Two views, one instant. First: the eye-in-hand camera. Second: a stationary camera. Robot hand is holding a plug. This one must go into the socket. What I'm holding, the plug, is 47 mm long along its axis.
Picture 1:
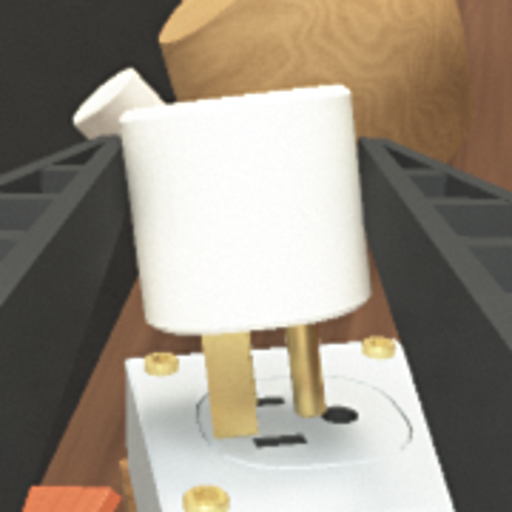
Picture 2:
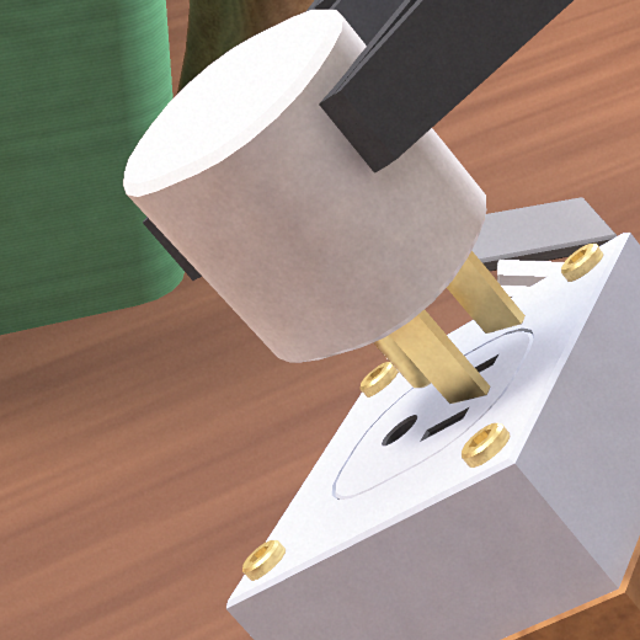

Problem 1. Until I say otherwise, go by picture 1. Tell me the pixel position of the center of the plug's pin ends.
[271, 418]

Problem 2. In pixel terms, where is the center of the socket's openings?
[302, 417]

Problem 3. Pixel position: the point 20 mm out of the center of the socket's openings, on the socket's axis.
[305, 295]

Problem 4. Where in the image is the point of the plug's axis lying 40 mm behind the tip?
[239, 150]

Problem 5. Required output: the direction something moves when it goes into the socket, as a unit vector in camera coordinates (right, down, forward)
[-0.01, 0.96, 0.26]

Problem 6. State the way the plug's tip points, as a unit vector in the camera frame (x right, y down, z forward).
[0.12, 0.99, 0.11]

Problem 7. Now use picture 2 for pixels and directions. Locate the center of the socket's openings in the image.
[431, 413]

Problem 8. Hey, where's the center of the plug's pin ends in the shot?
[460, 369]

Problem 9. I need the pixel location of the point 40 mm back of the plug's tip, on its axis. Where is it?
[265, 142]

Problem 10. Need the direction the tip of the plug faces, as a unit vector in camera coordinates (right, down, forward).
[0.60, 0.65, 0.46]

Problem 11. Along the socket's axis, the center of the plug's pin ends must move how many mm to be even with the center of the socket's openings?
2 mm

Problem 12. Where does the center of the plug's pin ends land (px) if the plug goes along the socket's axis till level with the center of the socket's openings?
[470, 381]

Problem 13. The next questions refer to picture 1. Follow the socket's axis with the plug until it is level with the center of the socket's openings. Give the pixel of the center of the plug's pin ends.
[271, 431]

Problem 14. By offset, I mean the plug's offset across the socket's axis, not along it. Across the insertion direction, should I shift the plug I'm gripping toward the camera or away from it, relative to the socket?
I should shift it away from the camera.

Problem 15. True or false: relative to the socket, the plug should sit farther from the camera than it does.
True

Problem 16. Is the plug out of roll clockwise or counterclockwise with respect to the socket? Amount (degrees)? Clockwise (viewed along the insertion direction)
Clockwise, 12 deg

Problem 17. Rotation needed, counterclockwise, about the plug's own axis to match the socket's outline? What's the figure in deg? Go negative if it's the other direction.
12

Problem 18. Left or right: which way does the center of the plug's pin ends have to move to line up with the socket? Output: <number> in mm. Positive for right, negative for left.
5

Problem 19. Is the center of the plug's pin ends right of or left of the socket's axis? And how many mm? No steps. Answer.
Left, 5 mm

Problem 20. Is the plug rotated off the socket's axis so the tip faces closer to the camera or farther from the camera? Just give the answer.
Closer

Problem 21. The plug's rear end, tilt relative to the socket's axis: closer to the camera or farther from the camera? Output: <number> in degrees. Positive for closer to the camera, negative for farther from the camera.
-8
